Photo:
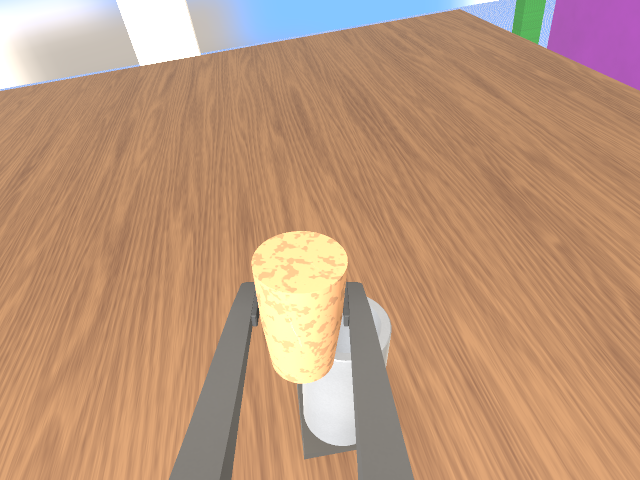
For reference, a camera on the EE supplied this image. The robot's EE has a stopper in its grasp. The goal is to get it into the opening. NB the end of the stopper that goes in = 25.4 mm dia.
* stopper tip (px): (303, 356)
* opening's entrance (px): (345, 323)
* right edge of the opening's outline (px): (381, 324)
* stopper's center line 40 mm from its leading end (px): (300, 268)
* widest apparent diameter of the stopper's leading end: 62 px
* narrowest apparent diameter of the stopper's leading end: 51 px
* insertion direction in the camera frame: [0.00, 0.79, 0.62]
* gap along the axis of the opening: 0 mm
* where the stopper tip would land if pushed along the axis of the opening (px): (303, 356)
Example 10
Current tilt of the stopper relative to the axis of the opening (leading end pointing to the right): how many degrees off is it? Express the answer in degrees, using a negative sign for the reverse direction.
-0.1
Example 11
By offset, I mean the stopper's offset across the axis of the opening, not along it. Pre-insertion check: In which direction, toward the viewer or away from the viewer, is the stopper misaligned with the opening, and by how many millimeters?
Toward the viewer, 15 mm
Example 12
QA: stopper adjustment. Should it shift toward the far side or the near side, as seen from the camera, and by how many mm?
Far side, 15 mm
